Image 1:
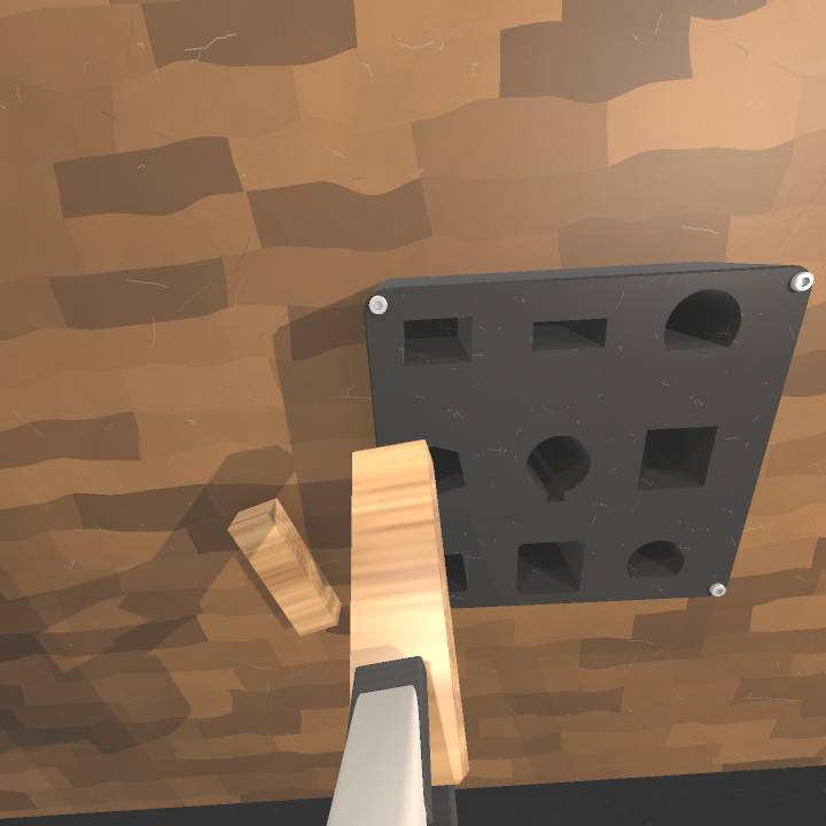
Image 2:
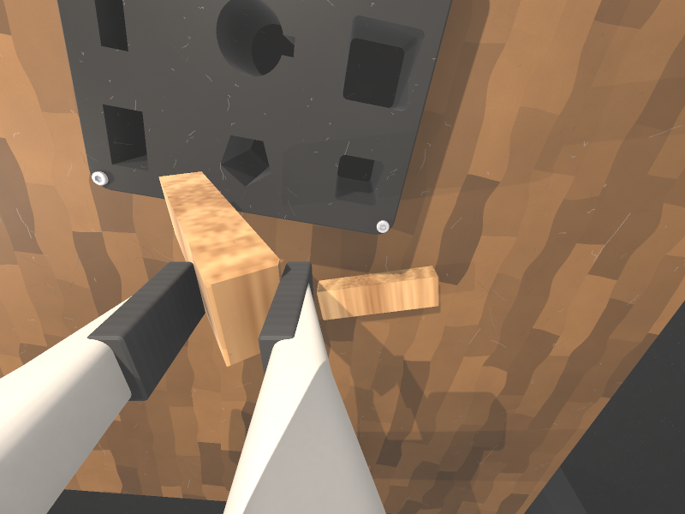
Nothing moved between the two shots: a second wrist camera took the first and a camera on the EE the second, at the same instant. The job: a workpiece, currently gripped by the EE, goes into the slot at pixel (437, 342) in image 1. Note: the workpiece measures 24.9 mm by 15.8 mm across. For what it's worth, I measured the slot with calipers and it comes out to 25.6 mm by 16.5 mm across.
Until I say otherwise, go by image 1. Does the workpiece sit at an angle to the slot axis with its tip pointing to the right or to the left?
left
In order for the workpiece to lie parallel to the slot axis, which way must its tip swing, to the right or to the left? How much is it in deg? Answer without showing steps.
right, 2°
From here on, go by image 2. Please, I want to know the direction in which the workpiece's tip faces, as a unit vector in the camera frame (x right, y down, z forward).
[-0.54, -0.43, 0.72]
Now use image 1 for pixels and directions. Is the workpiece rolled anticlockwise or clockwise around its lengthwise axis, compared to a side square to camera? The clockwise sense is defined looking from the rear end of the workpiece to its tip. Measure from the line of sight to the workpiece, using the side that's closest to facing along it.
anticlockwise
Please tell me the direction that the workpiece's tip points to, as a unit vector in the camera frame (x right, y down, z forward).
[-0.08, -0.81, 0.58]
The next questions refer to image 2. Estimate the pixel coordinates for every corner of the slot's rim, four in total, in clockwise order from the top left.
(102, 104), (142, 111), (148, 170), (111, 164)
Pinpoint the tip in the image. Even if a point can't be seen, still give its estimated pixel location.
(187, 202)
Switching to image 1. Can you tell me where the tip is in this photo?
(393, 455)
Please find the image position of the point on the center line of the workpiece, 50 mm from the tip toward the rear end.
(402, 611)
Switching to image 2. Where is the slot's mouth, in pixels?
(126, 139)
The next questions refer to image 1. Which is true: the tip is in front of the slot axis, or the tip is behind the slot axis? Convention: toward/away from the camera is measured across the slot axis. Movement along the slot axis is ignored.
behind
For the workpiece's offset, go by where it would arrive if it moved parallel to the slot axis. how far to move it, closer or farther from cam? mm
closer, 35 mm
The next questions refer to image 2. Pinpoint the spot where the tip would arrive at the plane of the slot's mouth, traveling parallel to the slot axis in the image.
(206, 190)
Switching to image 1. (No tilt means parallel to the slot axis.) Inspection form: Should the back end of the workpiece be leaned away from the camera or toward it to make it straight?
The back end should be leaned 33° toward the camera.
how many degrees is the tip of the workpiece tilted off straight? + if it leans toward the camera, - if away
+33°
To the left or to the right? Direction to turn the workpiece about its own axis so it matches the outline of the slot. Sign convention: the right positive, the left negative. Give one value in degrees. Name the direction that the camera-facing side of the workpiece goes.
+10
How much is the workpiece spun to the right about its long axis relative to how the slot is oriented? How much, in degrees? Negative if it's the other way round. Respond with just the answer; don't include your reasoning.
-10
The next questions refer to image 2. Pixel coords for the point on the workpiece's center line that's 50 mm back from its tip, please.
(215, 251)
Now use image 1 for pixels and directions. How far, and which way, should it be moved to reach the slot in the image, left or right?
17 mm right
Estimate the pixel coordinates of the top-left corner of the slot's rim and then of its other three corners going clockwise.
(400, 320), (472, 316), (472, 362), (403, 366)
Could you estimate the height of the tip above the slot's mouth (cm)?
2.0 cm
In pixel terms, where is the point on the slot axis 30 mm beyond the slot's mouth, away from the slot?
(443, 362)
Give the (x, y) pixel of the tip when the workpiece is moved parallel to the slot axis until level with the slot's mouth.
(395, 432)
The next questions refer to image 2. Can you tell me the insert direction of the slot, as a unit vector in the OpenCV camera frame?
[0.00, -0.45, 0.89]
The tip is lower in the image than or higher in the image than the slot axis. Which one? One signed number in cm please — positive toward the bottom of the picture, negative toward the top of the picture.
+3.2
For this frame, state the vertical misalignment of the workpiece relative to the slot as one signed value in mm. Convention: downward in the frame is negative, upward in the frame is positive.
-32 mm
